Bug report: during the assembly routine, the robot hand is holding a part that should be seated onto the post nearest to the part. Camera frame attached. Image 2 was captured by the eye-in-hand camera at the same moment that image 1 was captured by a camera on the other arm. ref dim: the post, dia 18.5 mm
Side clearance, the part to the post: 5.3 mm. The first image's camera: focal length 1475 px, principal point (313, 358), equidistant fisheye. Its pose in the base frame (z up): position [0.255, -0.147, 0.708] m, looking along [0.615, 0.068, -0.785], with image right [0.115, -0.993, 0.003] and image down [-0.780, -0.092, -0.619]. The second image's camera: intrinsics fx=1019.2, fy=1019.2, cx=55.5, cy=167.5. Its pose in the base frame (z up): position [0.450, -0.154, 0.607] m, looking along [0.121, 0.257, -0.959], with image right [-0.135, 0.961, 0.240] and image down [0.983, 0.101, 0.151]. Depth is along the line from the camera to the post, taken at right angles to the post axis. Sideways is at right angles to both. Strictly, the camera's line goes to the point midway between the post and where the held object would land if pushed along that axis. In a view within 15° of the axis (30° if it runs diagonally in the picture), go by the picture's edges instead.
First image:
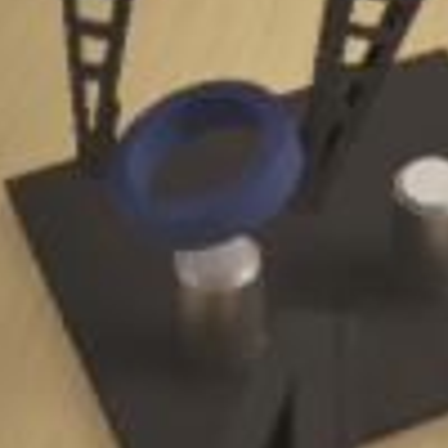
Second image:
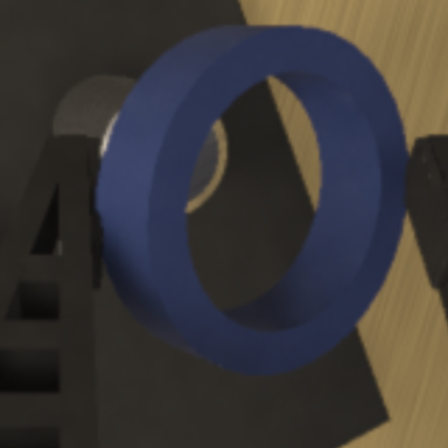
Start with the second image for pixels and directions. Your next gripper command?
Swing the part's back end 7° toward the bottom of the picture and 16° nearer to the camera, pivoting on its leading end. Then guide it straight on.
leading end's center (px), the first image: (212, 179)
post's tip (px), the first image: (216, 252)
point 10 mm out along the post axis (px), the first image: (214, 220)
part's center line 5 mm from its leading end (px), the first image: (203, 162)
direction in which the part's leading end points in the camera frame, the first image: [0.30, 0.58, 0.76]
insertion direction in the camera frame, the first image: [0.00, 0.62, 0.79]
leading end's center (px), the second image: (232, 190)
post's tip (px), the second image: (170, 155)
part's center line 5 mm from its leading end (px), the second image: (261, 197)
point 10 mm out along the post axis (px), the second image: (197, 166)
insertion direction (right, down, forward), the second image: [-0.24, -0.15, 0.96]
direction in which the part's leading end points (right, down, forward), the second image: [-0.52, -0.13, 0.84]
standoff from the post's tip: 21 mm
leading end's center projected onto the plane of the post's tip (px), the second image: (170, 164)
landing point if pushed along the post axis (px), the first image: (216, 248)
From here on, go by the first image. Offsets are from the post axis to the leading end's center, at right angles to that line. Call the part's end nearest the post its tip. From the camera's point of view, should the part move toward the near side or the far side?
Toward the near side.
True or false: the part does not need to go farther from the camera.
True
